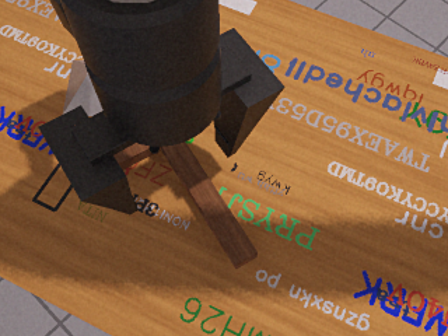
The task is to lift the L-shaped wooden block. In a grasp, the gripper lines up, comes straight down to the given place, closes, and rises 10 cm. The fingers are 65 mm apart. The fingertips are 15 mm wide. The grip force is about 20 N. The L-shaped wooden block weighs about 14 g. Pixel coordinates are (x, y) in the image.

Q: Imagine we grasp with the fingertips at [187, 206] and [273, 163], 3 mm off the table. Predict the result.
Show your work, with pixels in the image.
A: Way in: clear.
The fingers overlap it by 7 mm from their tips.
Width at the pads: 19 mm
Once gripped, the pads press on it head-on.
Weight: about 14 g
Center of mass: [186, 179], 18 mm horizontally from the middle of where it's gripped
The pads can hold that.
Answer: It's held firmly, and lifts cleanly.
